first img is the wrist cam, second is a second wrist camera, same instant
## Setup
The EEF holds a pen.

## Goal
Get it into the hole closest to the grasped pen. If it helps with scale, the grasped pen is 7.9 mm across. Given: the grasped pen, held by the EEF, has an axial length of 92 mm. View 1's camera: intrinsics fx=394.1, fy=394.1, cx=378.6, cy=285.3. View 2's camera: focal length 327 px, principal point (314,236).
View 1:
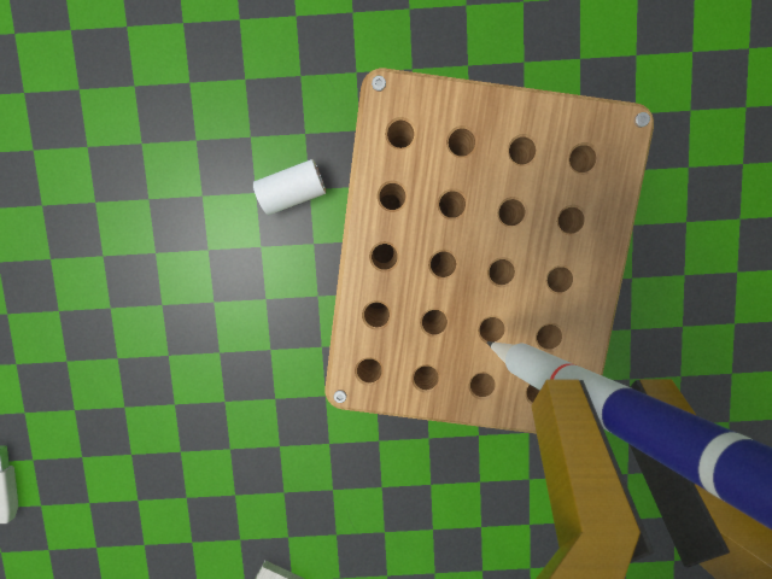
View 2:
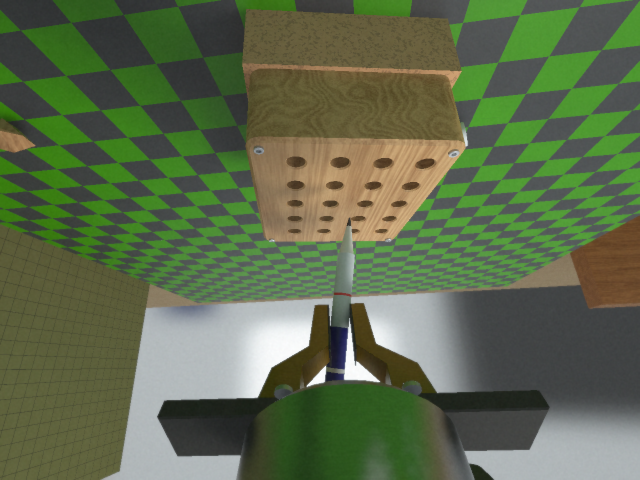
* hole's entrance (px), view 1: (492,330)
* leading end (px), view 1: (488,342)
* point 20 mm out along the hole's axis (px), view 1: (513,346)
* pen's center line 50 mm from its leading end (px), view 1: (620,410)
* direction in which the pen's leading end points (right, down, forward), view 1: [-0.15, -0.07, 0.99]
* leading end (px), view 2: (349,217)
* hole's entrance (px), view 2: (334,186)
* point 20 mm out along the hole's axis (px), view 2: (336,223)
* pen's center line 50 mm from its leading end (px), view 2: (339,326)
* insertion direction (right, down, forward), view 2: [-0.03, -0.93, 0.37]
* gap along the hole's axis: 17.2 mm
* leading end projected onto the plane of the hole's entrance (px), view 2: (347,186)
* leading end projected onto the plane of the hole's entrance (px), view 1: (473,328)
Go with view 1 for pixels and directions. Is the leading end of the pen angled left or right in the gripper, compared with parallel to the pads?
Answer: left
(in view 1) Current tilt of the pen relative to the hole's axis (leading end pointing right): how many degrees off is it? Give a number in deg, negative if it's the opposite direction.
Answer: -9
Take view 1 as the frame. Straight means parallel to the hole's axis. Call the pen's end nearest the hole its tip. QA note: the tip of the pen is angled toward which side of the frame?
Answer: Left
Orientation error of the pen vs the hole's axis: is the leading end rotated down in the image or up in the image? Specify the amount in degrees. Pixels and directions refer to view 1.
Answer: down, 3°
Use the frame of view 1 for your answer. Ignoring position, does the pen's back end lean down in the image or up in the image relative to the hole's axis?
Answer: up
